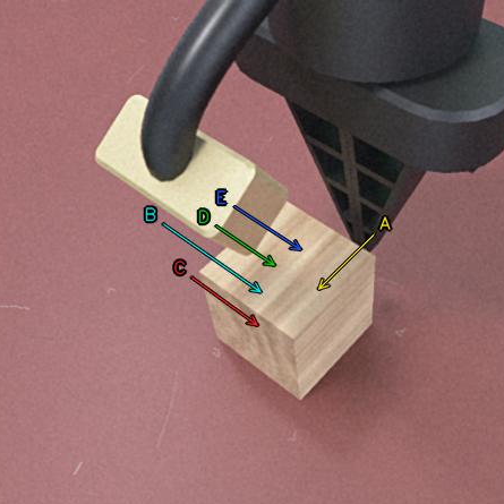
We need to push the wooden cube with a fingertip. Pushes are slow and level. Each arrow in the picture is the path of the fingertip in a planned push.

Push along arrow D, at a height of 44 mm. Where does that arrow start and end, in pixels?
From (216, 226) to (274, 265)

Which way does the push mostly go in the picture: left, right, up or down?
right

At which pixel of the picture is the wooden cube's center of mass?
(291, 299)

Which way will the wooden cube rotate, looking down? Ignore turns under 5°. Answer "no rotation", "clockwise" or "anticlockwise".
no rotation
